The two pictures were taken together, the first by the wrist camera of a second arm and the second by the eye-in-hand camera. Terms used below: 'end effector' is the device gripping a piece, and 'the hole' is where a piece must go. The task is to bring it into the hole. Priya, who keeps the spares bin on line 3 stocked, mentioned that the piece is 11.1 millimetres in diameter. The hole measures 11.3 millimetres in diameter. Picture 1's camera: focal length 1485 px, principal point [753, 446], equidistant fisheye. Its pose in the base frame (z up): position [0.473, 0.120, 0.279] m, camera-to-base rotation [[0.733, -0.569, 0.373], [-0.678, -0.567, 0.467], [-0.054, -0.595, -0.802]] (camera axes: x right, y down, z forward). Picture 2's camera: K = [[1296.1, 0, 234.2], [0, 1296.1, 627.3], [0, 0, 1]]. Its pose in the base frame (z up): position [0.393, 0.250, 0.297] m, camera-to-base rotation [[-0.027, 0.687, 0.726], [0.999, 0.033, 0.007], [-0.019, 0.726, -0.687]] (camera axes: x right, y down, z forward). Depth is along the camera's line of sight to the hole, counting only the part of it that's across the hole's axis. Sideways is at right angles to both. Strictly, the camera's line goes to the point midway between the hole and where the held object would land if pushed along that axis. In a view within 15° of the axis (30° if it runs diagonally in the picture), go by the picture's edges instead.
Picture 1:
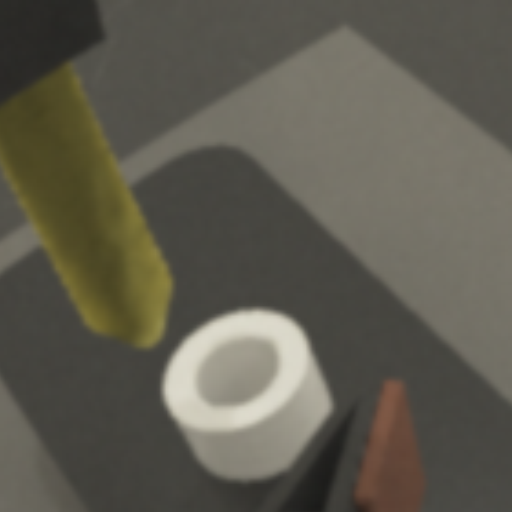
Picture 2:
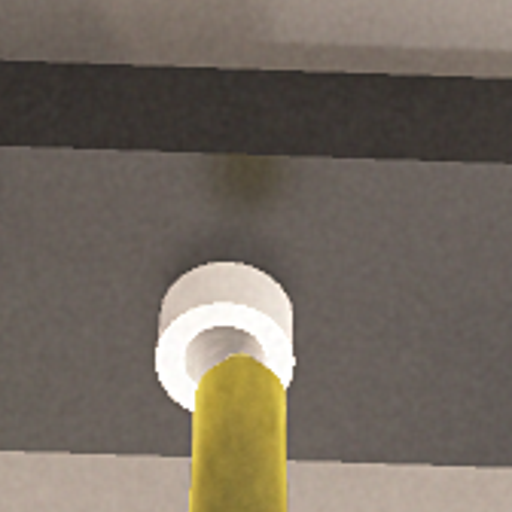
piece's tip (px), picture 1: [147, 335]
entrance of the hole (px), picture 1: [235, 369]
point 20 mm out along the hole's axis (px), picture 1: [181, 256]
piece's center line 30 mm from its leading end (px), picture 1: [50, 145]
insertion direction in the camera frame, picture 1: [0.05, 0.60, 0.80]
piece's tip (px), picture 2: [241, 365]
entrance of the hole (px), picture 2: [224, 363]
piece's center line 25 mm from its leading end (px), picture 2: [238, 495]
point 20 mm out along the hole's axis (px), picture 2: [220, 456]
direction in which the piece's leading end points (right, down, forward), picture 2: [0.01, -0.73, 0.69]
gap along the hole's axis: 11 mm
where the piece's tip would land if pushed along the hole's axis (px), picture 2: [242, 317]
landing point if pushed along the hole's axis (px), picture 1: [178, 393]

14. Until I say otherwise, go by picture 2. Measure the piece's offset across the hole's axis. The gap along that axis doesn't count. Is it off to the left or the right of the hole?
right

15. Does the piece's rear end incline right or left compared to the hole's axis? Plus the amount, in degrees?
0 degrees

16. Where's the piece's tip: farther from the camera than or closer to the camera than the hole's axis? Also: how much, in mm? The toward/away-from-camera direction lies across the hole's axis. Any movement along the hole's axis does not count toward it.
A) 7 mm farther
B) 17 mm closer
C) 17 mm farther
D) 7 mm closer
D

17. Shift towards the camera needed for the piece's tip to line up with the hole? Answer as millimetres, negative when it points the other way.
-7
